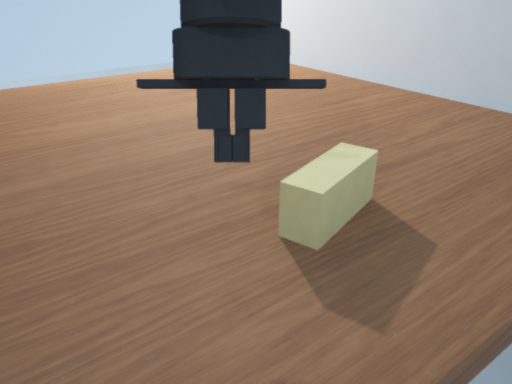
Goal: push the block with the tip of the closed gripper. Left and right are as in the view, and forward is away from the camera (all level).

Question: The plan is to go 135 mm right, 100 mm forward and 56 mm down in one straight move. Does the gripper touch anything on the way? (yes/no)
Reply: yes
